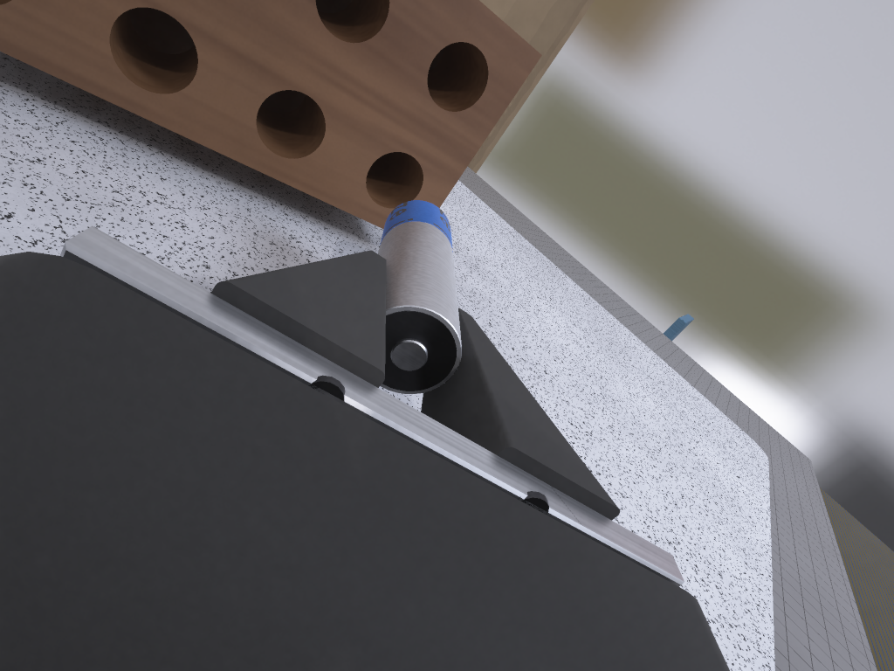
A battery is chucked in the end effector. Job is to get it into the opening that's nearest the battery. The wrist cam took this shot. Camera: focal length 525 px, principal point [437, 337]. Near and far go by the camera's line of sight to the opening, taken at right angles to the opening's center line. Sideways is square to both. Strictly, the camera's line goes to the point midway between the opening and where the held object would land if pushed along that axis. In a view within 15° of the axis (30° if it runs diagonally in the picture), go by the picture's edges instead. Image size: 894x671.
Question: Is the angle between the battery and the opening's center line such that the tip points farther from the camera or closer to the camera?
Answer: farther

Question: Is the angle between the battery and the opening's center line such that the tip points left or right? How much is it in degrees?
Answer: 11 degrees right

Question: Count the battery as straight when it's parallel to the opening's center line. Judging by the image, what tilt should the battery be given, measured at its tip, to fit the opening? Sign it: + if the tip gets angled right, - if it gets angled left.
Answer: -11°

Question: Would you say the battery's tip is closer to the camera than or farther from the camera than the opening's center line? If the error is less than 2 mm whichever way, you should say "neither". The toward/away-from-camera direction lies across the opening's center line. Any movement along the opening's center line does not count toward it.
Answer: closer

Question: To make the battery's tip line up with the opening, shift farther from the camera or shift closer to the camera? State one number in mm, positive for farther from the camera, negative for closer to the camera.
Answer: +4.2

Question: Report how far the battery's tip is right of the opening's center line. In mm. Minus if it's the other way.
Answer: -2.3

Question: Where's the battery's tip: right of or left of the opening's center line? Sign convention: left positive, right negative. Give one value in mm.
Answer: +2.3
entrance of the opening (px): [395, 181]
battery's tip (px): [417, 233]
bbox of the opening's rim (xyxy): [366, 152, 423, 208]
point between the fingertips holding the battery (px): [409, 301]
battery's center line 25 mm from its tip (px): [415, 264]
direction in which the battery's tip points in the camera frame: [-0.01, -0.51, 0.86]
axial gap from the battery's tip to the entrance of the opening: 43.7 mm
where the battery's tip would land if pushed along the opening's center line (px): [384, 175]
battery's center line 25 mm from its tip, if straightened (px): [442, 276]
